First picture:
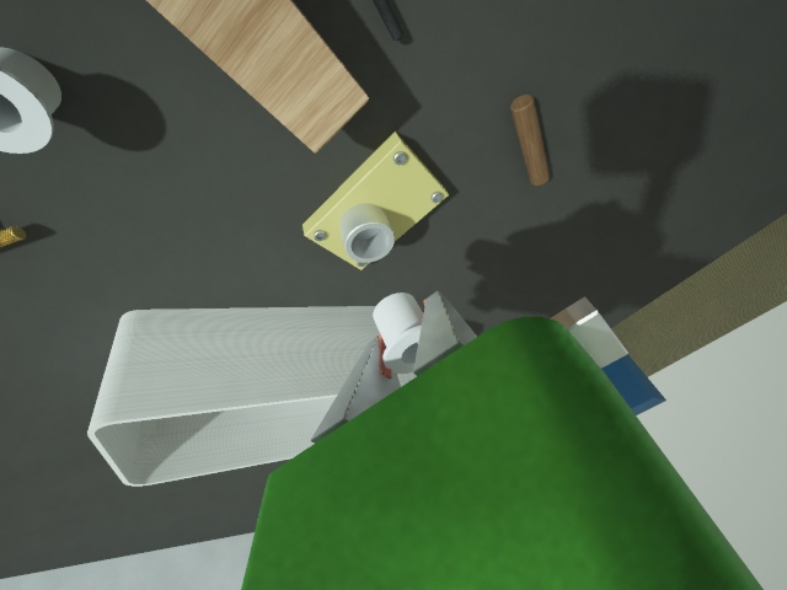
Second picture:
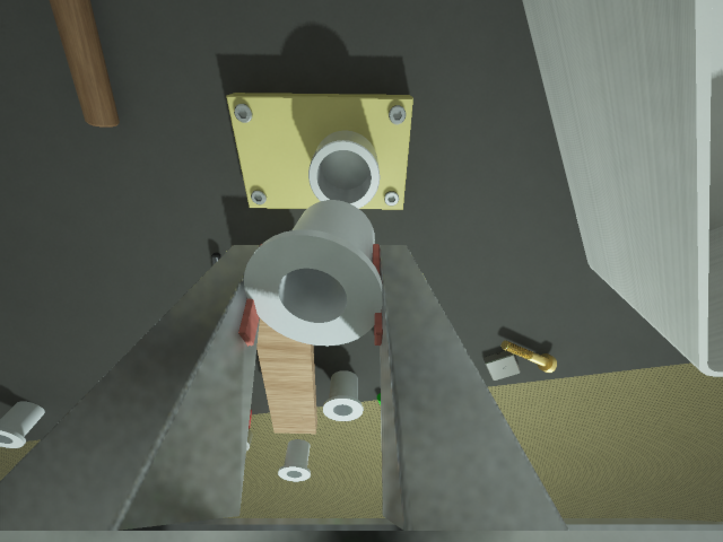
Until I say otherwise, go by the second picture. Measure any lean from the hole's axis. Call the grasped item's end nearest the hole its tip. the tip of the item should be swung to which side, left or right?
left
